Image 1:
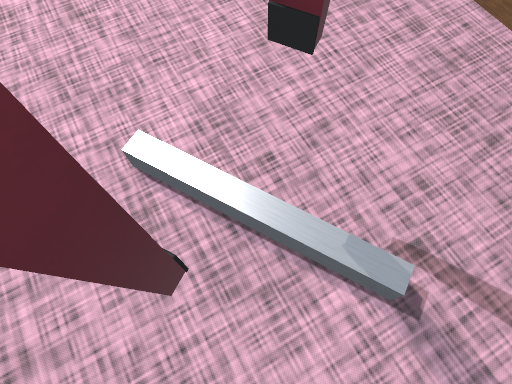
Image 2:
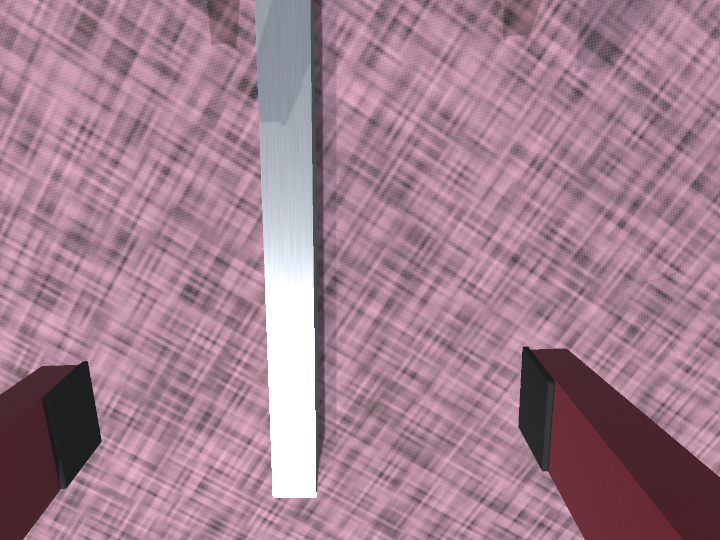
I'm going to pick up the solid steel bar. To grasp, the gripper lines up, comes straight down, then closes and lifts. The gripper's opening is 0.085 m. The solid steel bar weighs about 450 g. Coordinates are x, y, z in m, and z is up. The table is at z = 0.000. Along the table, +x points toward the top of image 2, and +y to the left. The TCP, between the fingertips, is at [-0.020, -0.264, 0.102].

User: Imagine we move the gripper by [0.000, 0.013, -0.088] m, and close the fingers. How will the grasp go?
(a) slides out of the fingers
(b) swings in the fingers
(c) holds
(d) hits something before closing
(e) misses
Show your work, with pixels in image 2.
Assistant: Open fingertips: [168, 276] and [409, 268]
Their height above the table: 0.013 m
Way in: clear.
The fingers overlap it by 0.007 m from their tips.
Width at the pads: 0.016 m
Once gripped, the pads press on it head-on.
Weight: about 450 g
Center of mass: [292, 271], 0.001 m horizontally from the middle of where it's gripped
The pads can hold that.
Answer: c

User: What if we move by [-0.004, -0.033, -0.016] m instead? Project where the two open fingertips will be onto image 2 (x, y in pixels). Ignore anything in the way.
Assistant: [270, 380] and [638, 367]

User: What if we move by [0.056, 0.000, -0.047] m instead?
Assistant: [148, 112] and [482, 102]

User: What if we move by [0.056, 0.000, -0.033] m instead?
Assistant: [127, 112] and [496, 101]

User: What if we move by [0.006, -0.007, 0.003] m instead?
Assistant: [121, 379] and [563, 364]

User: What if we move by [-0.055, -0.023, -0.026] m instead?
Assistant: [250, 537] and [562, 526]

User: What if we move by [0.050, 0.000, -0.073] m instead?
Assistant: [180, 130] and [461, 122]
